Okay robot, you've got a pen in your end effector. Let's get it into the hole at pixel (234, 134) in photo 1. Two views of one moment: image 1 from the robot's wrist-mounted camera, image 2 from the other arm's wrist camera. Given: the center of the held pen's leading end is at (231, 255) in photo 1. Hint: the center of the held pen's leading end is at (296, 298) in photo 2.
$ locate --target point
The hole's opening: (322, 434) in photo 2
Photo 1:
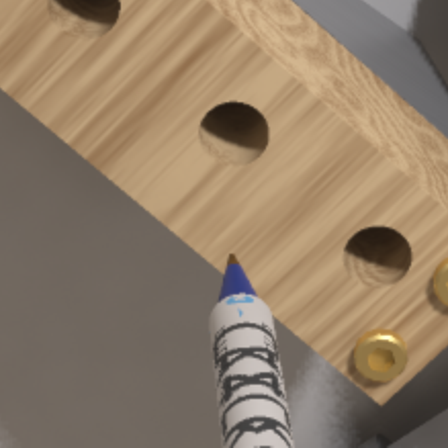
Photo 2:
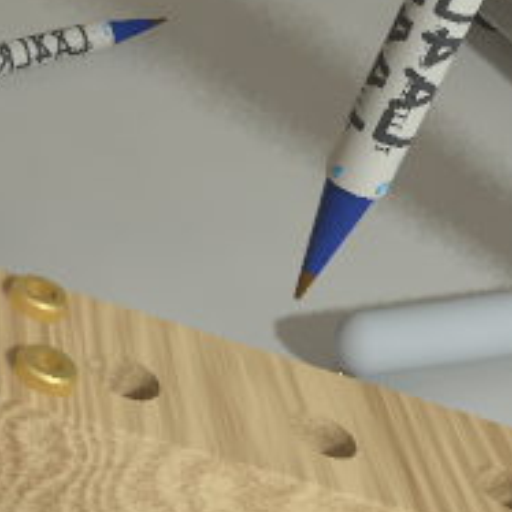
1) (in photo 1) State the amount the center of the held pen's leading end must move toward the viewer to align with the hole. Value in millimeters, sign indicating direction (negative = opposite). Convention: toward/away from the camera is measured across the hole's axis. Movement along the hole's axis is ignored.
10.6
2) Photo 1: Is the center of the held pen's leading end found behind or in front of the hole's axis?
Behind
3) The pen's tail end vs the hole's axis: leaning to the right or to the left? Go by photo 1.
Right
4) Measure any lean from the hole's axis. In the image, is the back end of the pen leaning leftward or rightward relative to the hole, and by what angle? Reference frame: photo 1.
Rightward, 4°
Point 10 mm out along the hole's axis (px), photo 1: (232, 169)
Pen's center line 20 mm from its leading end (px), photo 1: (243, 340)
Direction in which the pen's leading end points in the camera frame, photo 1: [-0.08, -0.33, 0.94]
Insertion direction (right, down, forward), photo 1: [0.00, -0.33, 0.94]
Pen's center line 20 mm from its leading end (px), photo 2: (370, 147)
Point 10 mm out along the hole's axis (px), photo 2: (362, 363)
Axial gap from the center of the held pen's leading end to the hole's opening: 11.2 mm
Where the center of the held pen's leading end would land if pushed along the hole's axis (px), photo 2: (253, 377)
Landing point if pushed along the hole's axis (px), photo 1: (233, 213)
